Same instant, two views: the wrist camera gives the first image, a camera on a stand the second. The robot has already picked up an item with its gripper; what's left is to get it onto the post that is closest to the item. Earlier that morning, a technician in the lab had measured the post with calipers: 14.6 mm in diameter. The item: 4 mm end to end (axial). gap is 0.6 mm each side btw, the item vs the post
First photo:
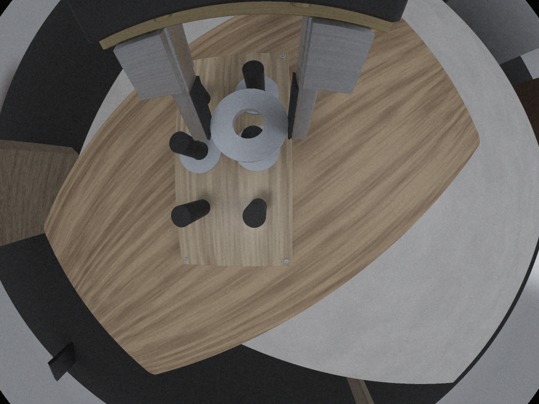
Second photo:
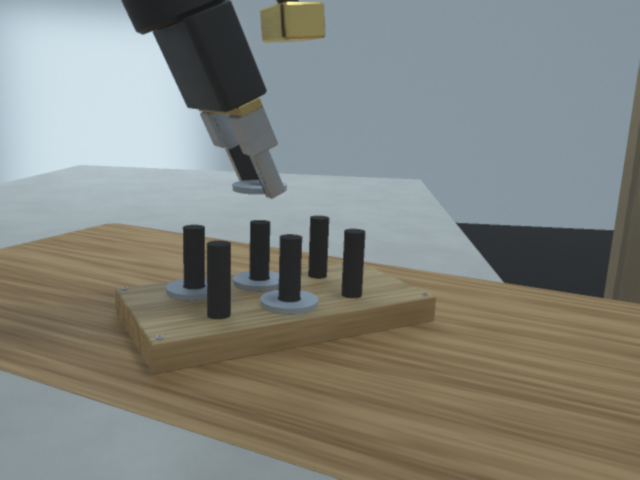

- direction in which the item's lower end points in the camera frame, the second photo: [-0.02, 0.97, 0.24]
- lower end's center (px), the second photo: (259, 190)
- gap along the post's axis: 22.9 mm
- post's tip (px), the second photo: (260, 221)
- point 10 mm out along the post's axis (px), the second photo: (260, 208)
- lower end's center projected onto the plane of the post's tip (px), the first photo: (252, 135)
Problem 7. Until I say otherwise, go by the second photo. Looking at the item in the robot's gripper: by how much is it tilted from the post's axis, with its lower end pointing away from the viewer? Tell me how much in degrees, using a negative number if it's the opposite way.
+1
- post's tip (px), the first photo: (252, 136)
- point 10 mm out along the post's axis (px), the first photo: (251, 133)
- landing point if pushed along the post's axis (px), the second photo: (259, 221)
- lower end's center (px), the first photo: (249, 125)
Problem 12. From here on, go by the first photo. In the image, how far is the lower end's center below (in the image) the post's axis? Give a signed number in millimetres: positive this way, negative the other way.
-0.8
